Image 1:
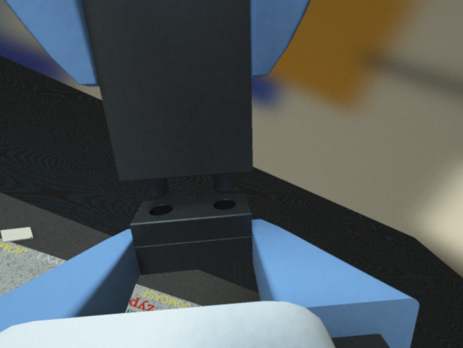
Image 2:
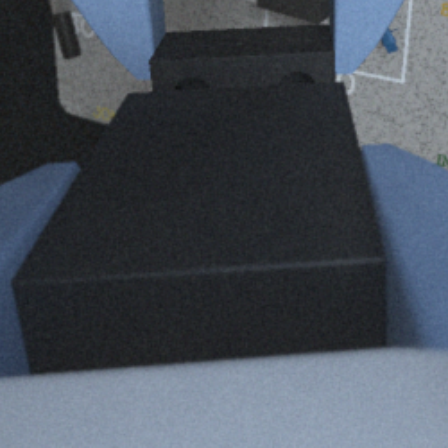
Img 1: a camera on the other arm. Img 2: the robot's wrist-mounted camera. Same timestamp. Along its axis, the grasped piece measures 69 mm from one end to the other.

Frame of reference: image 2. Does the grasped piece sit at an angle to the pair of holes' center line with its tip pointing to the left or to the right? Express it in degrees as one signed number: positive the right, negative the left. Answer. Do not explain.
+0.3
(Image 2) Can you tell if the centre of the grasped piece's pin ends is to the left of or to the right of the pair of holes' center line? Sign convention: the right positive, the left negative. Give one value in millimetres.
-0.2
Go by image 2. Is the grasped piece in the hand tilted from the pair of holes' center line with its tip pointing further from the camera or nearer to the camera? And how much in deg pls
Nearer, 0.2 degrees
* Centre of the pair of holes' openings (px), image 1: (193, 206)
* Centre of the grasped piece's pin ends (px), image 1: (191, 191)
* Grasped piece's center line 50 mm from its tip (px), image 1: (176, 54)
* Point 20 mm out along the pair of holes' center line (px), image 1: (187, 160)
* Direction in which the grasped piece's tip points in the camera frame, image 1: [0.05, 0.94, 0.34]
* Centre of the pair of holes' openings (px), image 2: (245, 93)
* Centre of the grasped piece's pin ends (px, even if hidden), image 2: (242, 104)
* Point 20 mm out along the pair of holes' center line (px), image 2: (239, 129)
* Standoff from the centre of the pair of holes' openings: 7.3 mm
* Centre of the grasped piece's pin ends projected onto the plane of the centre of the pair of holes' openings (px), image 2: (244, 92)
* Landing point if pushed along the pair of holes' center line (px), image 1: (193, 207)
